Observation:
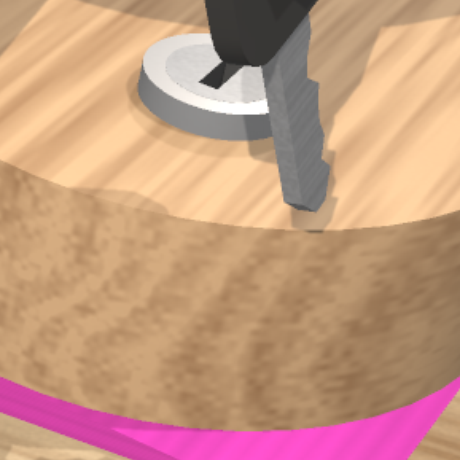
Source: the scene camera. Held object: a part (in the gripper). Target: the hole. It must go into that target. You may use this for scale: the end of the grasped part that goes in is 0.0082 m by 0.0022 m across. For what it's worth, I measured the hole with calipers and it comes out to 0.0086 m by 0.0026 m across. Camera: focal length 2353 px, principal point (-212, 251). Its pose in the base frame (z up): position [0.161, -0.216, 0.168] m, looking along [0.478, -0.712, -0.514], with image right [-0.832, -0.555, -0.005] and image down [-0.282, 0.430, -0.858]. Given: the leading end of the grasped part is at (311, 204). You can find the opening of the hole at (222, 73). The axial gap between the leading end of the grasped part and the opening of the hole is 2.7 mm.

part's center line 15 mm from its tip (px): (293, 91)
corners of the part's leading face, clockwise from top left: (307, 197), (325, 199), (316, 212), (298, 209)
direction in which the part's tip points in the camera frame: [0.25, 0.80, 0.54]
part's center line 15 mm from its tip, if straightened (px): (341, 88)
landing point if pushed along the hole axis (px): (306, 224)

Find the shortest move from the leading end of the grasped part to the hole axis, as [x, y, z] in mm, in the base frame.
[22.0, -25.1, 2.4]

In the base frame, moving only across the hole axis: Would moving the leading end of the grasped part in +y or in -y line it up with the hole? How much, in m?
0.0251 m -y

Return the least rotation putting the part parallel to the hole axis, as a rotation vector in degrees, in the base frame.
[10, -16, 1]

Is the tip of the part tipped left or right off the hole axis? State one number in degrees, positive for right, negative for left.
19

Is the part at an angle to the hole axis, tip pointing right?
yes

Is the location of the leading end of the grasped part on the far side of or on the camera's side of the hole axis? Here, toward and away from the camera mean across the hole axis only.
camera's side

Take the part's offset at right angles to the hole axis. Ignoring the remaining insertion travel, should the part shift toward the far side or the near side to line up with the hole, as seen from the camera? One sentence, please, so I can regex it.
It should shift toward the far side.

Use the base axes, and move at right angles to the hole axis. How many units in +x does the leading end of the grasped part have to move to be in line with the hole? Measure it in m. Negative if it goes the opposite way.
0.0220
